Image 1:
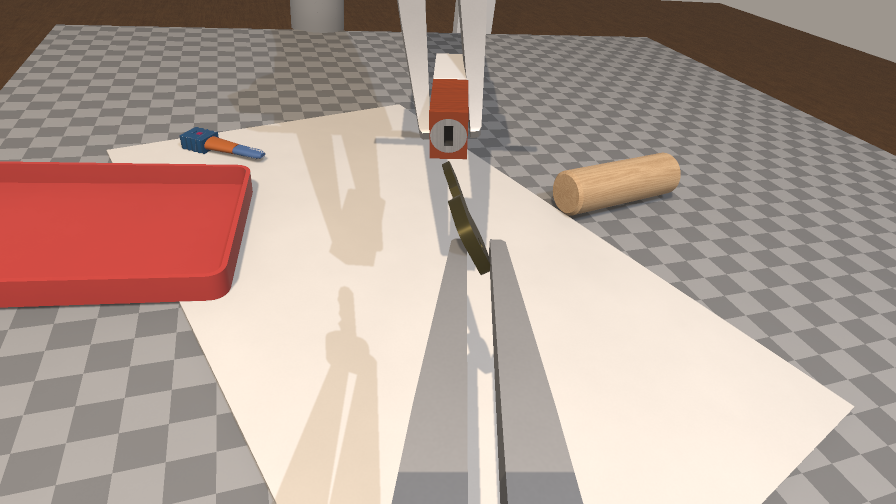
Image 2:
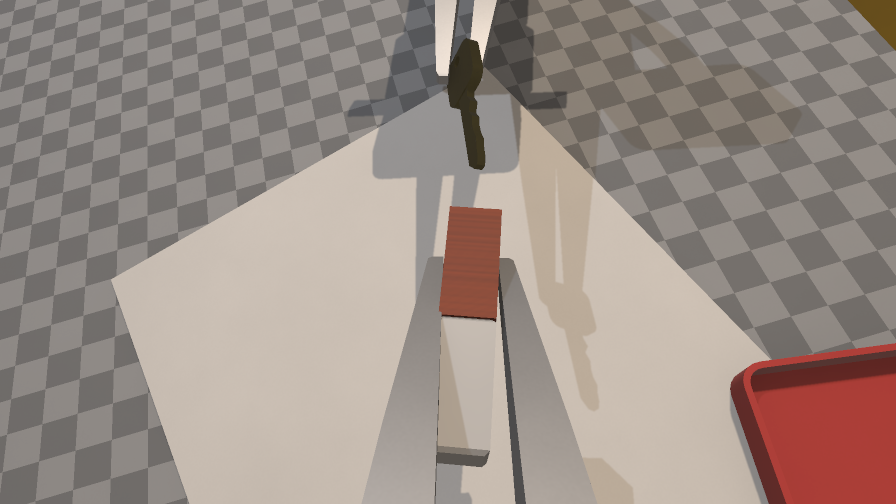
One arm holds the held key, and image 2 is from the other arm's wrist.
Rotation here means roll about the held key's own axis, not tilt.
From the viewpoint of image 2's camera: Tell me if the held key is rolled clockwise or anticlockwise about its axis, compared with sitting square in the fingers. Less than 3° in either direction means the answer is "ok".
Clockwise
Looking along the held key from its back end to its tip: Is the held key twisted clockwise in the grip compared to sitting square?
No
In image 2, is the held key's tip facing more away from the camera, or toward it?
Toward
